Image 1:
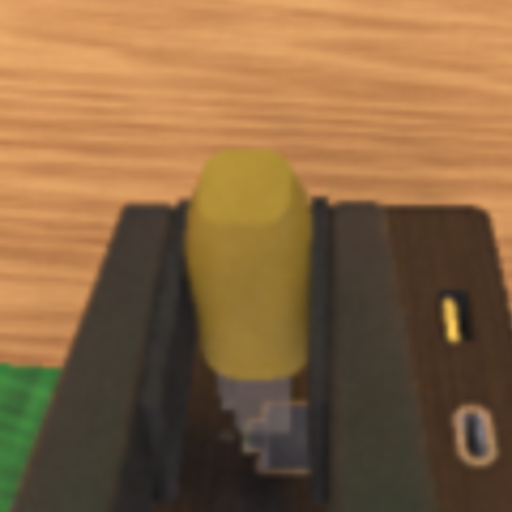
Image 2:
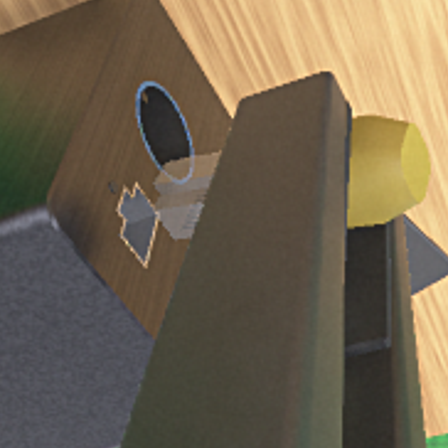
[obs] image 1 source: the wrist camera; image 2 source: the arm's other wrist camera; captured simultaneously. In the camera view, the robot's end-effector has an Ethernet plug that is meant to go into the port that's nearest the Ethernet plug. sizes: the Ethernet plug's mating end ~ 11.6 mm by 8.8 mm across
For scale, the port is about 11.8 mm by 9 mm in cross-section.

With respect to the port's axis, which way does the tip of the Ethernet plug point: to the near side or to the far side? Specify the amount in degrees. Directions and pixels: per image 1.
far side, 15 degrees
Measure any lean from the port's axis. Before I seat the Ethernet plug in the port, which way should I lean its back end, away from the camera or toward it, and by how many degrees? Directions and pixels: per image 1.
Away from the camera, by 15 degrees.
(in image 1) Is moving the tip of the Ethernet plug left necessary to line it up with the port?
no
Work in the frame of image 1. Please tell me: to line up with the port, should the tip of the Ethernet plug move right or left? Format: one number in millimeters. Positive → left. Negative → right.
-2.8
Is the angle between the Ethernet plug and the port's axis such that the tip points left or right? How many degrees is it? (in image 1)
right, 1 degree
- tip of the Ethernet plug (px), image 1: (266, 394)
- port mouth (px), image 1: (289, 435)
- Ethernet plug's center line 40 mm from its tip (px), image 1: (245, 192)
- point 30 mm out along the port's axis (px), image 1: (282, 259)
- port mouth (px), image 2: (140, 224)
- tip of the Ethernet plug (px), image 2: (176, 198)
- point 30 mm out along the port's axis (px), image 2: (309, 167)
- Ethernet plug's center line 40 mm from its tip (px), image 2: (409, 163)
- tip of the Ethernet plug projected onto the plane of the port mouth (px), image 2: (130, 214)
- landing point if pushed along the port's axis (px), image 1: (268, 438)
